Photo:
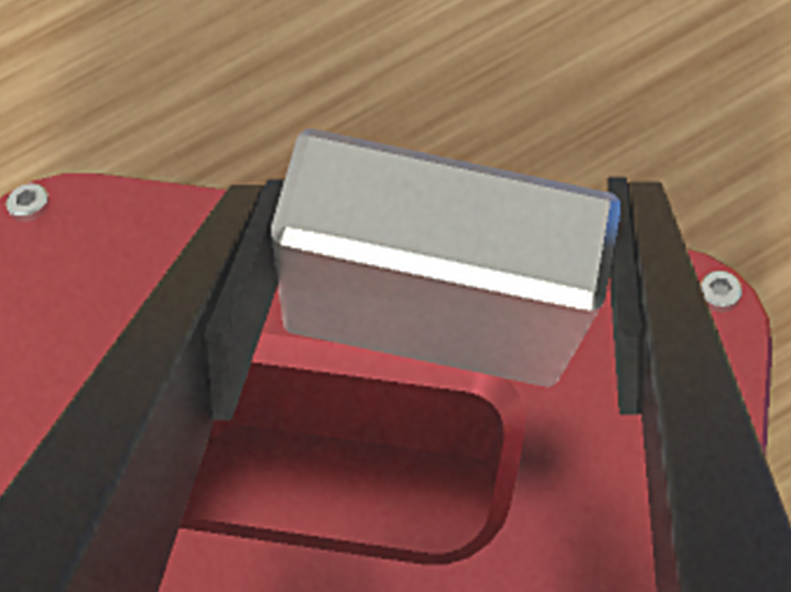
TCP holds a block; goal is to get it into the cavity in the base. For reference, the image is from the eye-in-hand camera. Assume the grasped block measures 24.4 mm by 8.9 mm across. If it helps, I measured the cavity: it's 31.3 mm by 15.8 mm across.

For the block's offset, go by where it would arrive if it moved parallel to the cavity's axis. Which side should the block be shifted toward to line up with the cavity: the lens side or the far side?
the lens side
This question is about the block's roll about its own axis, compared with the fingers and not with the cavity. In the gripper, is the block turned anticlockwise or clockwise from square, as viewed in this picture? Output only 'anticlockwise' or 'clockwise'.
clockwise
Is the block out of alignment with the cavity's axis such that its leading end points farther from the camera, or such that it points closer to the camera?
farther
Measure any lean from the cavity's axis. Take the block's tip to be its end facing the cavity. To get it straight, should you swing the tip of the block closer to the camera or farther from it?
closer
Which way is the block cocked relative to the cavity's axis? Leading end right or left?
left
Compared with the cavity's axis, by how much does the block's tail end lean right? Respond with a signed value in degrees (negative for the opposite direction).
3
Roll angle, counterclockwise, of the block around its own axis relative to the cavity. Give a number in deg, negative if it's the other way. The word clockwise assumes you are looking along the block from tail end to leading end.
0
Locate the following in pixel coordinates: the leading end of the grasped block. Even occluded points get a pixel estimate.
(429,312)
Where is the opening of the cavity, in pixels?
(326,440)
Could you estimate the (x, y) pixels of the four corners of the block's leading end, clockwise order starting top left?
(314,247), (561,300), (547,378), (293,325)
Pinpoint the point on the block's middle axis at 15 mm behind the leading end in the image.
(439,264)
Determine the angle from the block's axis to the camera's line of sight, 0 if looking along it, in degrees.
14
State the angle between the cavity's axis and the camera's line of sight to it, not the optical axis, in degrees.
30
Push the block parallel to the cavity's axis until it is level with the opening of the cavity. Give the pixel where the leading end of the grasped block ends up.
(437,384)
